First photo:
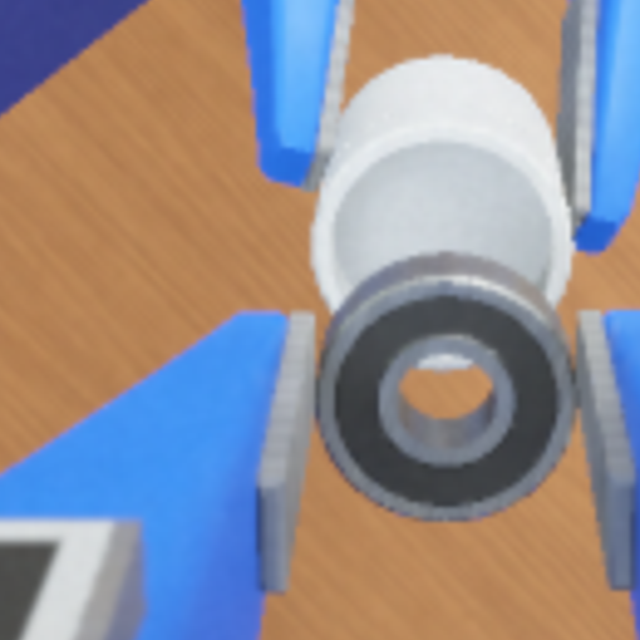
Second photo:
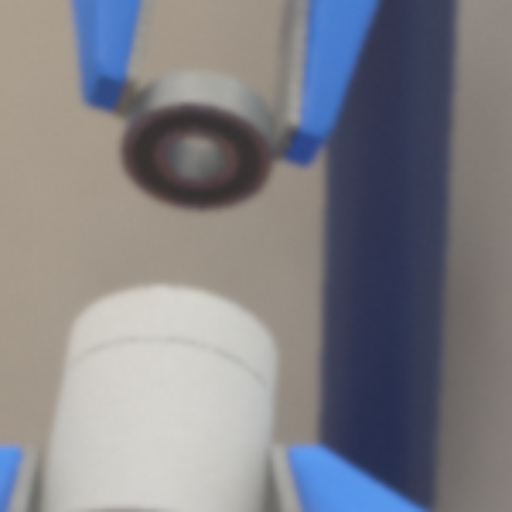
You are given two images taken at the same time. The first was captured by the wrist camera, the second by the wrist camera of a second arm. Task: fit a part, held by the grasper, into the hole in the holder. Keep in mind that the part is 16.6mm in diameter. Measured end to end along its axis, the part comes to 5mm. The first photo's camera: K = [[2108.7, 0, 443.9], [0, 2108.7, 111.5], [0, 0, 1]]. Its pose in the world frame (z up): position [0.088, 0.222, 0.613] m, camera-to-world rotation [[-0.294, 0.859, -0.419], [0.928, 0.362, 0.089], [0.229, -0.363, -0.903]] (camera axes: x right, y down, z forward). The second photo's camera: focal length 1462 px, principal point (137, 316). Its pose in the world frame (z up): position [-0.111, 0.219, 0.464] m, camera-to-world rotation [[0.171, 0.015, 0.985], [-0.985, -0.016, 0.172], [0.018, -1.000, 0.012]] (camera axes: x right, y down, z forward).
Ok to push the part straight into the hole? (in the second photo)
Yes. It's lined up and straight, so slide it straight in.
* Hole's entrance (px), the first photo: (442, 249)
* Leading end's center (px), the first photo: (446, 373)
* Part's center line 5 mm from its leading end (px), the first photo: (446, 401)
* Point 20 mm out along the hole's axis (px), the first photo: (442, 337)
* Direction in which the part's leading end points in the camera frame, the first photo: [0.00, -0.24, 0.97]
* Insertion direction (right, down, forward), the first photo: [0.00, -0.24, 0.97]
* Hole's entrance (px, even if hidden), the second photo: (173, 350)
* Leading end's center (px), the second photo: (196, 158)
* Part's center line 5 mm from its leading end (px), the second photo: (200, 126)
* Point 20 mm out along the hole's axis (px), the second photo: (193, 199)
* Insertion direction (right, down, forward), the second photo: [-0.12, 0.78, -0.61]
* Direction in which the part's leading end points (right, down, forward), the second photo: [-0.12, 0.78, -0.61]
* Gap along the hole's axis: 0.0261 m
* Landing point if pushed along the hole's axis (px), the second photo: (170, 351)
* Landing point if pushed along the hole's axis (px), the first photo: (445, 252)
